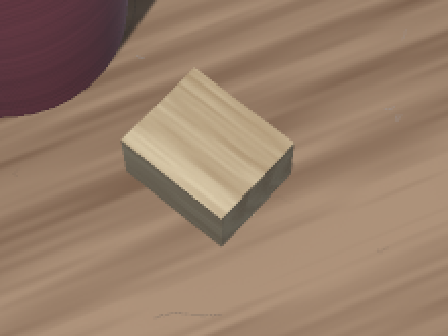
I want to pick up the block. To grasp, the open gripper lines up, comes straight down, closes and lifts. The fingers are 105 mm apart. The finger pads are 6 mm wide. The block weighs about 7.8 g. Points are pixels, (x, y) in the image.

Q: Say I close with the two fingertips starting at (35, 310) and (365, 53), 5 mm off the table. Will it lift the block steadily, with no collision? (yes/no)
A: yes
